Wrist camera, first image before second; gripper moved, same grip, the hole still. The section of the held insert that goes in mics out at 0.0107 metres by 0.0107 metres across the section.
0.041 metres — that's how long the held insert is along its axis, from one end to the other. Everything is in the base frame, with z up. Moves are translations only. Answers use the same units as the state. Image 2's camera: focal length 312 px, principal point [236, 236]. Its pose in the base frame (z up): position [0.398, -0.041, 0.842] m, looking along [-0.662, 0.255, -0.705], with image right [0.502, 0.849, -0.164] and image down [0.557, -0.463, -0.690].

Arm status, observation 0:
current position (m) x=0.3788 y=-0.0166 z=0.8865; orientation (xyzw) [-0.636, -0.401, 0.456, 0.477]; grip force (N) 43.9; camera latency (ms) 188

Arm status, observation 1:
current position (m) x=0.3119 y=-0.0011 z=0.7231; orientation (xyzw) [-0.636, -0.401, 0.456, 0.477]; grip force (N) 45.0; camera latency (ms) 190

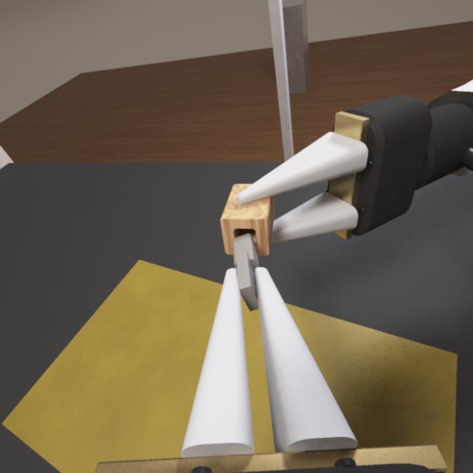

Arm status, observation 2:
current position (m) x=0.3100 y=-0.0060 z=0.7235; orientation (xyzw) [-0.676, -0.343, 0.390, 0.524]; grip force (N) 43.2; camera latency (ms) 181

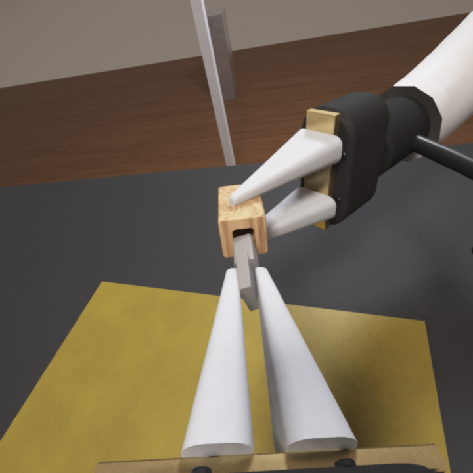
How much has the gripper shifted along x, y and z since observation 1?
x=-0.0019 y=-0.0049 z=0.0004
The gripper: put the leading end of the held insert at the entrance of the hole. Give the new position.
x=0.3068 y=-0.0044 z=0.7234
